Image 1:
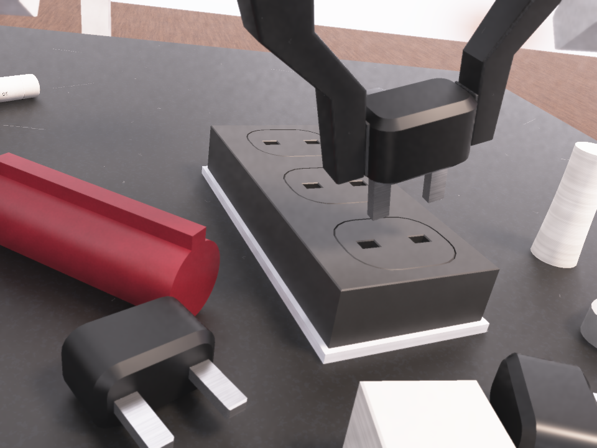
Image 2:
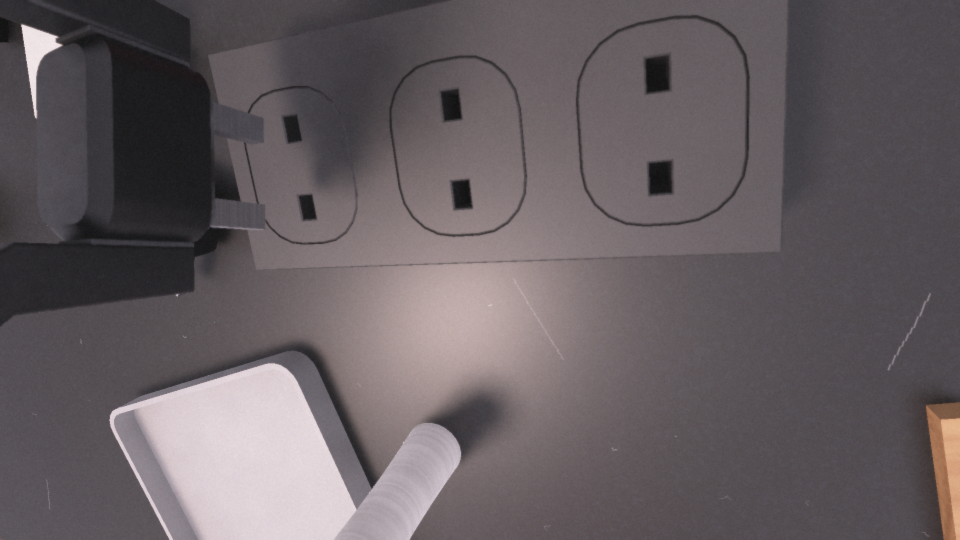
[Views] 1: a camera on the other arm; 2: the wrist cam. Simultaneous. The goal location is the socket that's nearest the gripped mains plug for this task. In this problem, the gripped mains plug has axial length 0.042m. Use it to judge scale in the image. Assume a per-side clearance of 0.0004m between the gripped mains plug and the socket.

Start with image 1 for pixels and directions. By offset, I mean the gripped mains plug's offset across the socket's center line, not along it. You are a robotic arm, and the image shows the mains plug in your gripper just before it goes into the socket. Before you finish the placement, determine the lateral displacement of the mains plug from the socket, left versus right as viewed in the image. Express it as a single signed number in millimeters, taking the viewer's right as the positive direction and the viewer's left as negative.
+0.8 mm
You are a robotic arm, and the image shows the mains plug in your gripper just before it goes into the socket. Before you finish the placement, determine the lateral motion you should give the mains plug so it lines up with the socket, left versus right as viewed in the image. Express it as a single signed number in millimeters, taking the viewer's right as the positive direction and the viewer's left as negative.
-0.8 mm
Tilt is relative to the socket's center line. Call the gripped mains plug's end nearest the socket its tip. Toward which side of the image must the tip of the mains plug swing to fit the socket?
Left
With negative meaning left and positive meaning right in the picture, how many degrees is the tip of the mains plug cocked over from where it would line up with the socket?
7°
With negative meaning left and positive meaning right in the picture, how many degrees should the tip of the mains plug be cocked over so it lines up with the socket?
-7°
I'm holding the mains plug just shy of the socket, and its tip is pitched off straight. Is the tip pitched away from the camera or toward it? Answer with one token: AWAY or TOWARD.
AWAY
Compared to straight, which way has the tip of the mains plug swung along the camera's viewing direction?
Away from the camera
